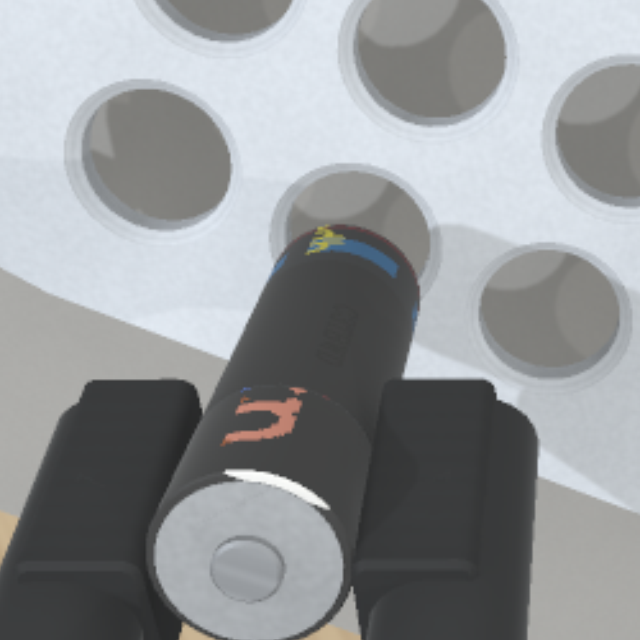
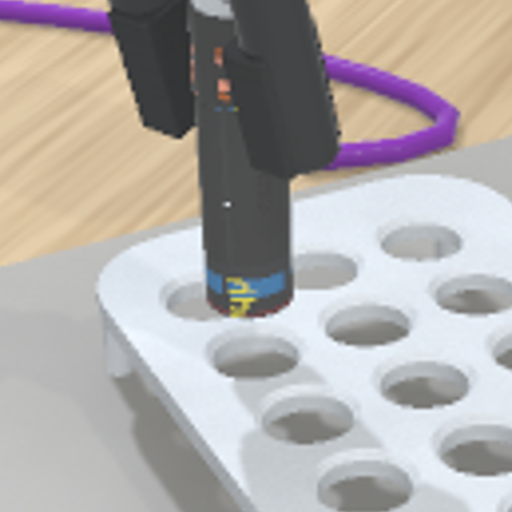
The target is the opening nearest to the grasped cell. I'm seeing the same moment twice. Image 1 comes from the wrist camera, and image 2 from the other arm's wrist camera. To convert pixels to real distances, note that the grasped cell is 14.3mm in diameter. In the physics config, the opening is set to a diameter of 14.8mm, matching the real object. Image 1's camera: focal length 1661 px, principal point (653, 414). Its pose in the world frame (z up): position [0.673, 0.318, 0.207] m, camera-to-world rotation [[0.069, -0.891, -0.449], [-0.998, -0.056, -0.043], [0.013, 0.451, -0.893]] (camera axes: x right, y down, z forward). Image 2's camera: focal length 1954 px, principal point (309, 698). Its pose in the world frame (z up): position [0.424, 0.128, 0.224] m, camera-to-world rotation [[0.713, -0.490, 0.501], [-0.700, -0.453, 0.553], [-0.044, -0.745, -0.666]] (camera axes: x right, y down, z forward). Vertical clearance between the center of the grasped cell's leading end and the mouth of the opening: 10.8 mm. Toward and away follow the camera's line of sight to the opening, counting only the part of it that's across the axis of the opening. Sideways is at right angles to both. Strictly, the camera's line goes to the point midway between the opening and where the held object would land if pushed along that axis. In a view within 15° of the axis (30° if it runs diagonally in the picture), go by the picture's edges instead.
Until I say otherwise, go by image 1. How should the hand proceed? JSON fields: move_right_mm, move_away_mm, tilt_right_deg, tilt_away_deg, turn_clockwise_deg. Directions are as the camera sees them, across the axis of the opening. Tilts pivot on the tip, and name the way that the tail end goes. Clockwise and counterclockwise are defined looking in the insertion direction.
{"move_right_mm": -0.9, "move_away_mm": -0.5, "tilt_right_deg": -1, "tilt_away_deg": 1, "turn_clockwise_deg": 0}
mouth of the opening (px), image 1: (355, 244)
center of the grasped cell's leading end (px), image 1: (345, 293)
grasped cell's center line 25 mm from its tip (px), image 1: (305, 406)
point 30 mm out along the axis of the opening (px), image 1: (304, 370)
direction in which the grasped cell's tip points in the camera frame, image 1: [-0.03, -0.44, 0.90]
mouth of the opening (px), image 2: (255, 351)
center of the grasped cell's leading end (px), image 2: (250, 297)
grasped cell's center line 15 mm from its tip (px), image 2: (246, 214)
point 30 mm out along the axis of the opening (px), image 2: (243, 187)
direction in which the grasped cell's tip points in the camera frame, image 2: [0.02, 0.74, 0.67]
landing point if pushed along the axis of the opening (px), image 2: (254, 354)
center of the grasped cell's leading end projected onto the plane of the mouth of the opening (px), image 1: (362, 252)
